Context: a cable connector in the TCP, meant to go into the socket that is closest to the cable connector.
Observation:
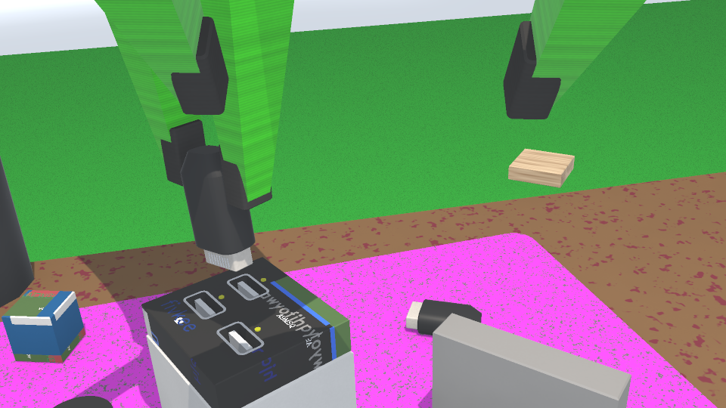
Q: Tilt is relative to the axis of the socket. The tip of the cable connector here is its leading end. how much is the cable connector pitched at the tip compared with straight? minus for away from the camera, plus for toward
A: +7°

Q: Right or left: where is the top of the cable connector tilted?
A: left

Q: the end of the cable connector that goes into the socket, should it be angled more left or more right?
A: left

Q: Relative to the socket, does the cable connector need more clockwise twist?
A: Yes.

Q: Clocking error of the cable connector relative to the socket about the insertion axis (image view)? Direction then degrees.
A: CCW 11 deg

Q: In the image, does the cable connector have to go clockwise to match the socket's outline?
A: Yes.
